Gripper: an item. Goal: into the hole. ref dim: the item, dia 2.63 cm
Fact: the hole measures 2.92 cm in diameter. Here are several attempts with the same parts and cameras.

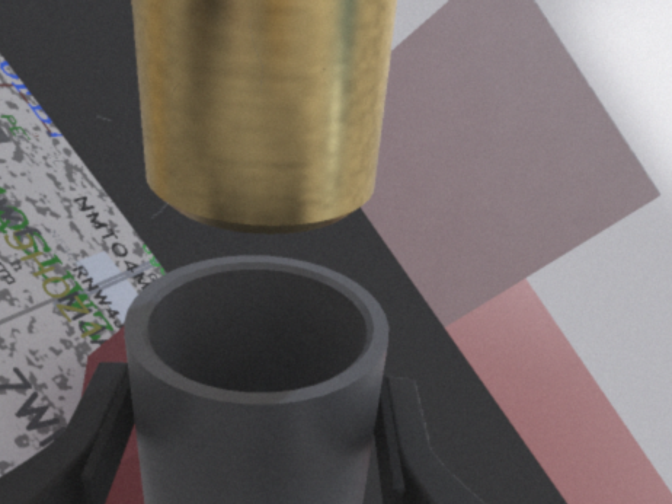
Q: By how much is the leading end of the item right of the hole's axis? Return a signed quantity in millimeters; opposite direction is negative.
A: 0
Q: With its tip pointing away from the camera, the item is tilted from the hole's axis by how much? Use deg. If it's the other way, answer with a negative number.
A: 0
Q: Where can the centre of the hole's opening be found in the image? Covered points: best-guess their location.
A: [259, 318]
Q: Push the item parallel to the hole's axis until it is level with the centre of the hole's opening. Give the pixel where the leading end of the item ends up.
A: [259, 318]

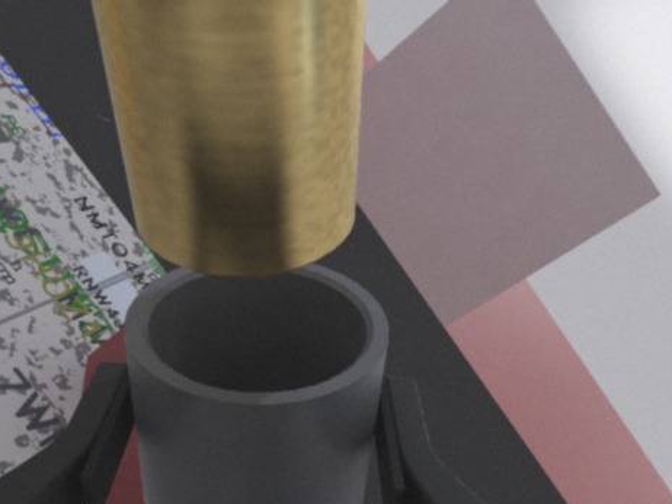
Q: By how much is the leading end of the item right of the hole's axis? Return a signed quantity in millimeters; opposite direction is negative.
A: -2
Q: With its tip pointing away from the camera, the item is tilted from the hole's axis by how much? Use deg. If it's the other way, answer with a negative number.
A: 7
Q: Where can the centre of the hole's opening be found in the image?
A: [259, 318]
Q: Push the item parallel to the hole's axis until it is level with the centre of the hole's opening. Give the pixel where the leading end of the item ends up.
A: [247, 313]

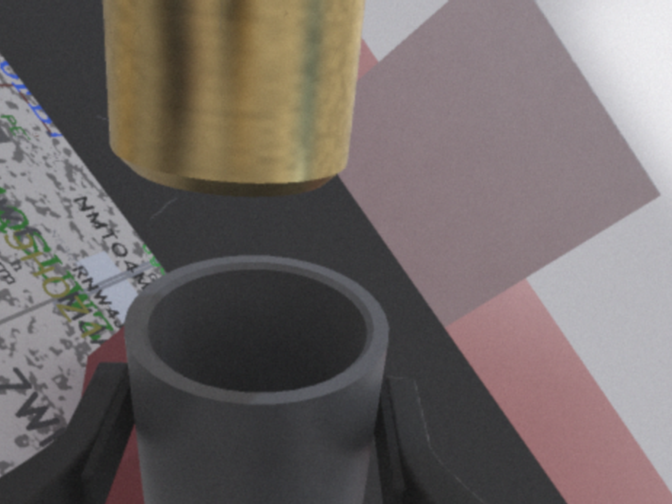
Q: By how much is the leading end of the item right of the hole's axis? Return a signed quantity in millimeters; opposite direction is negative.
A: -4
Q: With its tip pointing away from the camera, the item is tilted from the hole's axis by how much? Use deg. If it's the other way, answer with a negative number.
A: -7
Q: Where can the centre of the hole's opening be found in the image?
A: [259, 318]
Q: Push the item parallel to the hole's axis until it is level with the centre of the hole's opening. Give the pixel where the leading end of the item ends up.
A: [232, 320]

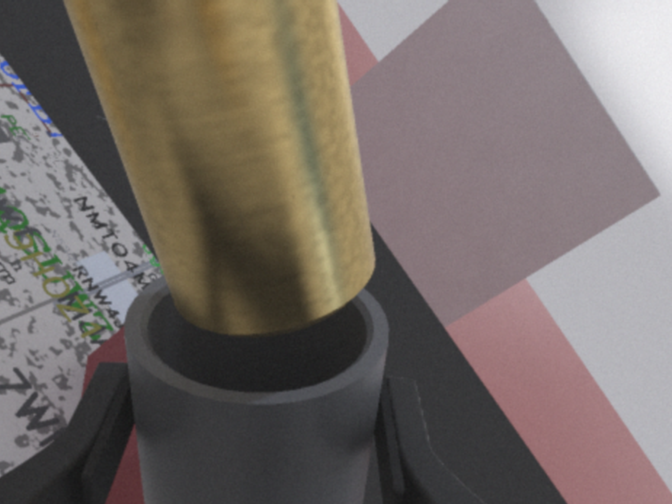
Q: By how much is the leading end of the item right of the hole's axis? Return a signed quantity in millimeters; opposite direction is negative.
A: 2
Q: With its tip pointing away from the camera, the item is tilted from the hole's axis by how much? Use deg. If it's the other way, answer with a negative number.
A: 0
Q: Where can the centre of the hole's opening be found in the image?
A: [259, 318]
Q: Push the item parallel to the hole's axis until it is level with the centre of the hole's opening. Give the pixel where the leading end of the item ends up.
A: [276, 317]

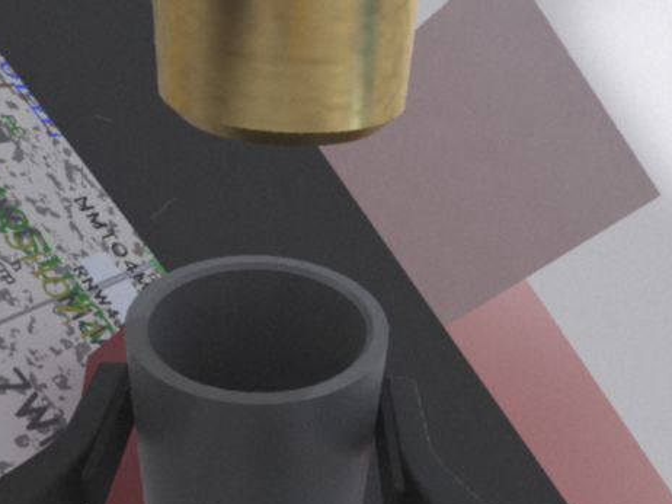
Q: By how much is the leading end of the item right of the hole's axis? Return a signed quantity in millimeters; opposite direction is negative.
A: 2
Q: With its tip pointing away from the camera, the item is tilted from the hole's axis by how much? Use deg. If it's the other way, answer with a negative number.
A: -1
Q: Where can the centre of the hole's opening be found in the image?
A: [259, 318]
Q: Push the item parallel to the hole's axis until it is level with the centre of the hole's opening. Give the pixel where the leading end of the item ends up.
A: [275, 321]

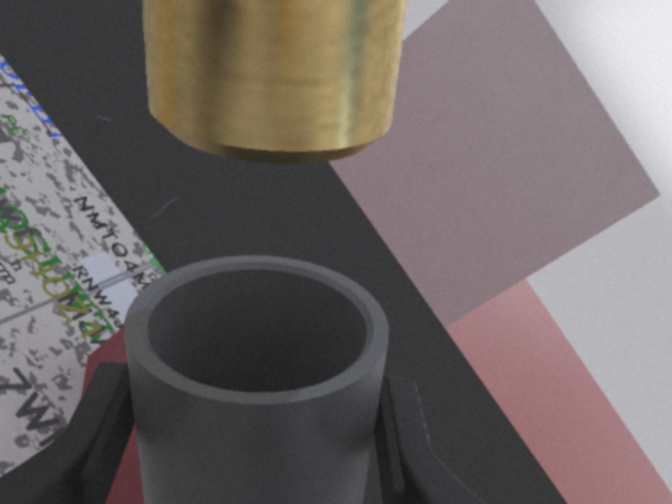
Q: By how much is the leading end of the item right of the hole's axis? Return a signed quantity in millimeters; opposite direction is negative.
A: 1
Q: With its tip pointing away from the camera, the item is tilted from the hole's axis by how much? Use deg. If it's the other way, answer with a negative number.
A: -1
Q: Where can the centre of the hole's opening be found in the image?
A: [259, 318]
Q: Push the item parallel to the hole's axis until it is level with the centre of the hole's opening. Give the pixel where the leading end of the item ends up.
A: [266, 320]
